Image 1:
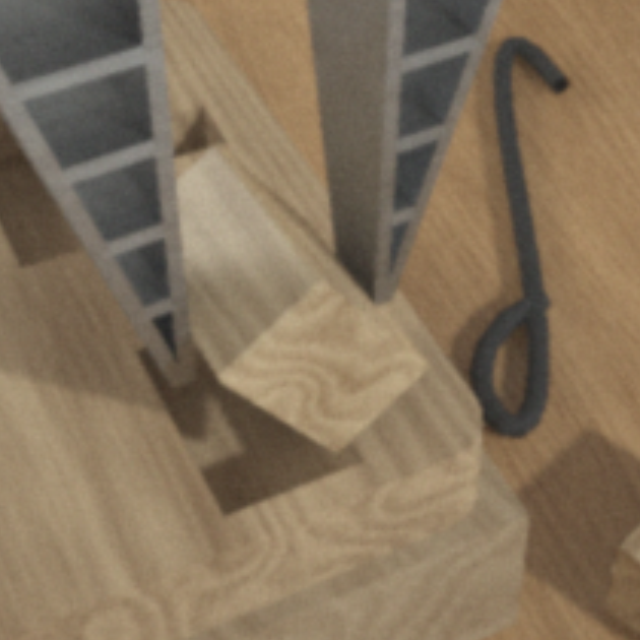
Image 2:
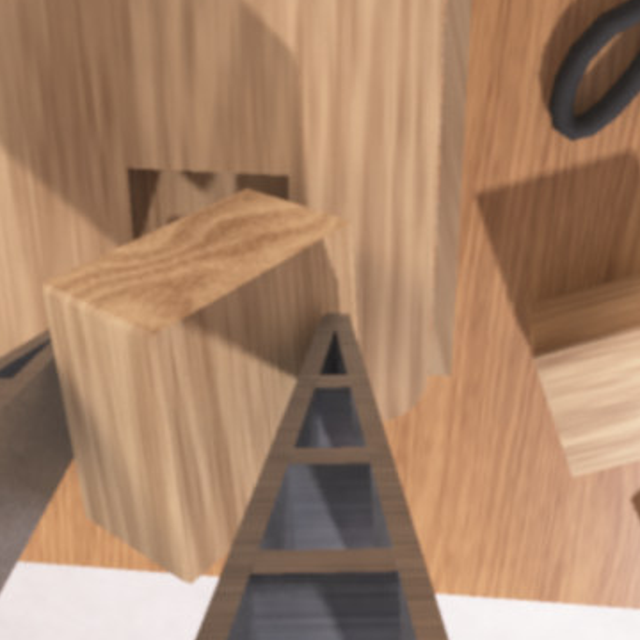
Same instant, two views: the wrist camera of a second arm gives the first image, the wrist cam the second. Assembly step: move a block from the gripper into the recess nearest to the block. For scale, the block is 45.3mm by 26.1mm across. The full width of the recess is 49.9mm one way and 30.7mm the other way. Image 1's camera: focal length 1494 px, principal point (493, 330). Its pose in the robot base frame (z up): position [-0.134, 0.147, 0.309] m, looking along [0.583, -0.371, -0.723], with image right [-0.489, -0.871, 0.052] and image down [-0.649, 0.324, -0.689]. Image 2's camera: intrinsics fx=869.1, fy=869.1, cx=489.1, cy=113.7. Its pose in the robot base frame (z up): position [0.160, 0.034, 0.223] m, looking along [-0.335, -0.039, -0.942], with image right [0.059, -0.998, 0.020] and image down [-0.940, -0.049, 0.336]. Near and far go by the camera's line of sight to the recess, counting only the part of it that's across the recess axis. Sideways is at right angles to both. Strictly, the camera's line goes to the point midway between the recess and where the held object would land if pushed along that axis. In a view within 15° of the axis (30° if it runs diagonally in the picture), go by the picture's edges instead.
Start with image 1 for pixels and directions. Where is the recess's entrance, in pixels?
(246, 404)

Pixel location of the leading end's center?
(332, 341)

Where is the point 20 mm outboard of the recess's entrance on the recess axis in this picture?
(240, 339)

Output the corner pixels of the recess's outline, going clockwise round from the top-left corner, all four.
(135, 350), (266, 305), (364, 461), (223, 517)

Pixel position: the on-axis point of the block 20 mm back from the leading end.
(281, 303)

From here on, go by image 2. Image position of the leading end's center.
(308, 309)

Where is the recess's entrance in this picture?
(214, 285)

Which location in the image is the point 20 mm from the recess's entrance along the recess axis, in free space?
(183, 342)

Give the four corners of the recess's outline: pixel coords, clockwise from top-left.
(127, 168), (288, 175), (292, 390), (146, 385)

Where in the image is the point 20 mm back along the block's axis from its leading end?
(228, 361)

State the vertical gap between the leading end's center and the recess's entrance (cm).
0.89

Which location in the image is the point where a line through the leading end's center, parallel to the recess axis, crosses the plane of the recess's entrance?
(315, 285)

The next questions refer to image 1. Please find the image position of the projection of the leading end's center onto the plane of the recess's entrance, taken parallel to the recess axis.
(333, 369)

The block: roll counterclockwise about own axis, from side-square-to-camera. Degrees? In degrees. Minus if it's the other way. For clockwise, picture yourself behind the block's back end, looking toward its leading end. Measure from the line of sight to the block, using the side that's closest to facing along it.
-13

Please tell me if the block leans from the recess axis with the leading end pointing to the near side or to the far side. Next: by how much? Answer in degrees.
15 degrees to the far side

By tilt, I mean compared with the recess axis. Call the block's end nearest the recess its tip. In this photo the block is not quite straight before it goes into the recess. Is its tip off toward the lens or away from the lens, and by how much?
Away from the lens, 15°

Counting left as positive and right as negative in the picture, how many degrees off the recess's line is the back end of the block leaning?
30°

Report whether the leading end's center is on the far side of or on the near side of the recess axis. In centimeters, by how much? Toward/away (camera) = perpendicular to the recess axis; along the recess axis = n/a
0.82 cm to the far side

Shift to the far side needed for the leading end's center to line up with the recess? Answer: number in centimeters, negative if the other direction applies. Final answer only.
-0.82

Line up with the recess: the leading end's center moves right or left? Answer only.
left

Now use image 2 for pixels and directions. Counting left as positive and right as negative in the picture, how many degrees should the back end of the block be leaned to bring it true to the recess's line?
-30°

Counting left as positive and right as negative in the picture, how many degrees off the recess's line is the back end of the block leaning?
30°
